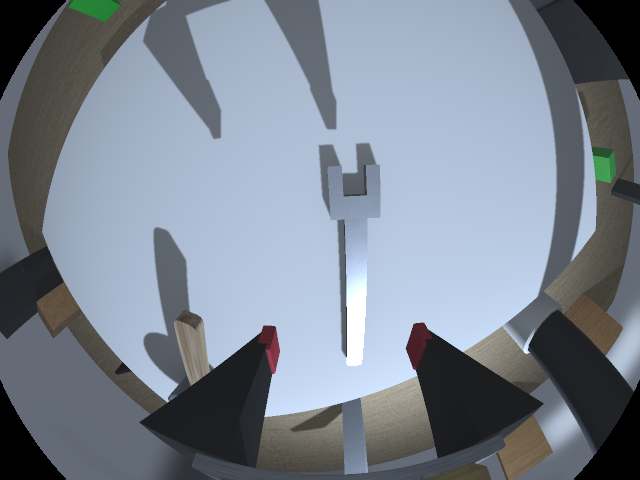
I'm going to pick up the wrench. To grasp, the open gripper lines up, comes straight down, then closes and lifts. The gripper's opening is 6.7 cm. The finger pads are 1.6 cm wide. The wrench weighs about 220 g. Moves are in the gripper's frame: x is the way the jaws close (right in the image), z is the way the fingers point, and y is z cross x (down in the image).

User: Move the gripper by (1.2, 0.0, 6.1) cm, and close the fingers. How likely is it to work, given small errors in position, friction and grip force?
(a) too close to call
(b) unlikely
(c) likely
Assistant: a
